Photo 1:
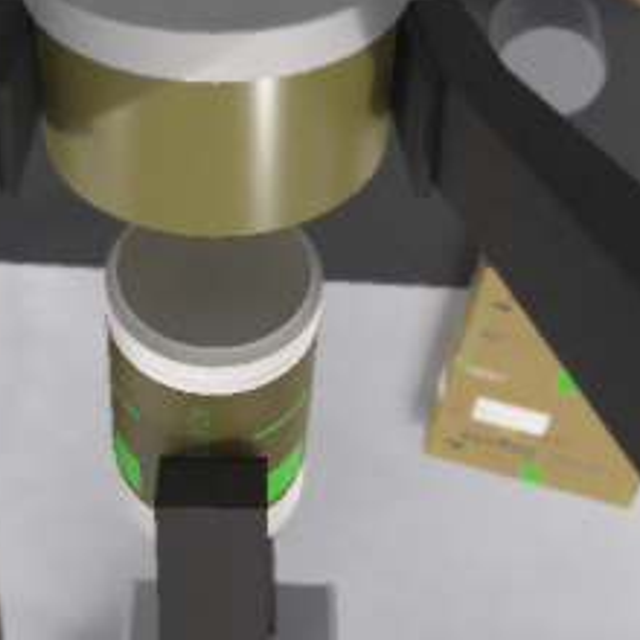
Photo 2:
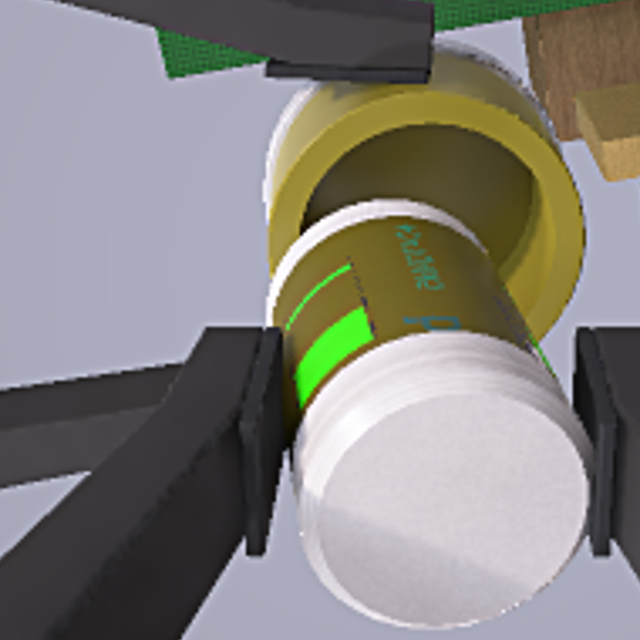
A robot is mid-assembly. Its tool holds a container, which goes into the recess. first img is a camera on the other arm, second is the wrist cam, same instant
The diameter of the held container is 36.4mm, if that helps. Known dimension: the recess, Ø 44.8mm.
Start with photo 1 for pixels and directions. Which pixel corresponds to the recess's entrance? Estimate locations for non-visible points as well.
(215, 120)
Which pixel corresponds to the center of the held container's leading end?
(214, 265)
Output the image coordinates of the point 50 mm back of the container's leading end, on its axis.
(209, 442)
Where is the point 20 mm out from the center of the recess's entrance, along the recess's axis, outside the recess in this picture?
(215, 214)
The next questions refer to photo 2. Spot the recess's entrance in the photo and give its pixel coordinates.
(427, 247)
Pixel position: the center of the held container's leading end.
(382, 303)
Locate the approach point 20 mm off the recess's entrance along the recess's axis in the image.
(437, 293)
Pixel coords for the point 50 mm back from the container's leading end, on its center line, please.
(441, 474)
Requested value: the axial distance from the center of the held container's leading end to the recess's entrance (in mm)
23.2 mm
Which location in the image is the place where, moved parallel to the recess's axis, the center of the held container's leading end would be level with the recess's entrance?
(376, 249)
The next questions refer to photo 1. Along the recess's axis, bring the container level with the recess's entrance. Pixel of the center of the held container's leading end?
(214, 154)
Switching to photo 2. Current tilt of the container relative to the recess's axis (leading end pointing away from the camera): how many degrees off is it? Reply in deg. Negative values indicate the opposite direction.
-2
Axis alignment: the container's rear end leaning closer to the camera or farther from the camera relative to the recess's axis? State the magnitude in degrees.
farther, 2 degrees
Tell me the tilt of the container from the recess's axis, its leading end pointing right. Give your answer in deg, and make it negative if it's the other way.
-6
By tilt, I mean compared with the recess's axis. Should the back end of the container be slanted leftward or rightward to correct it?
It should be slanted leftward.
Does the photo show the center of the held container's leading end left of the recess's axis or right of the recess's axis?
left
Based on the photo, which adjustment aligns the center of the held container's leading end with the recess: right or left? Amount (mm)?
right, 8.8 mm
